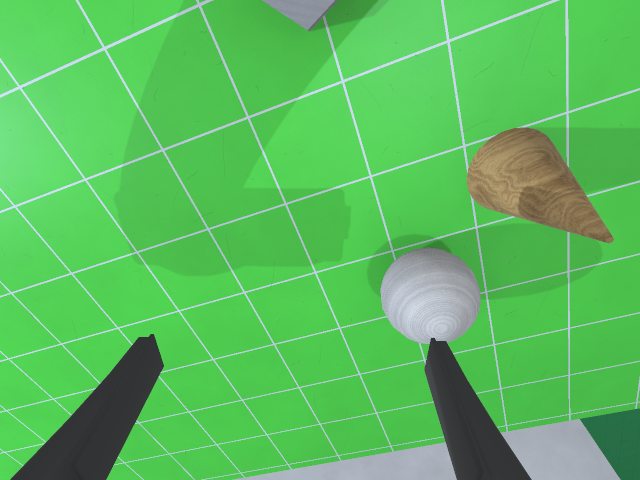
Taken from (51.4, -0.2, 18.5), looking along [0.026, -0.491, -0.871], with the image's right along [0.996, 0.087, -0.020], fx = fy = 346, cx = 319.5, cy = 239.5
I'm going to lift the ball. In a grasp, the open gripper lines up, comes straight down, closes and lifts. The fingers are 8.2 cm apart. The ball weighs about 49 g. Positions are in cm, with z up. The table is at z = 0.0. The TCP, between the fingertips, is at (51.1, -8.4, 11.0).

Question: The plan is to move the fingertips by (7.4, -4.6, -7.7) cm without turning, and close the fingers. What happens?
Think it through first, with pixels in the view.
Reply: Open fingertips: (357, 313) and (502, 315)
Their height above the table: 3.3 cm
Way in: clear.
The fingers overlap it by 2.1 cm from their tips.
Width at the pads: 5.0 cm
Once gripped, the pads press on it about 15° from head-on.
Weight: about 49 g
Center of mass: (428, 295), 0.9 cm horizontally from the middle of where it's gripped
The pads can hold that.
Answer: It's held firmly, and lifts cleanly.

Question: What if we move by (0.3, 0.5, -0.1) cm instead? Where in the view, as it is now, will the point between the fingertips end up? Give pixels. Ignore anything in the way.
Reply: (303, 339)

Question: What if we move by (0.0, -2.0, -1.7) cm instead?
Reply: (293, 354)
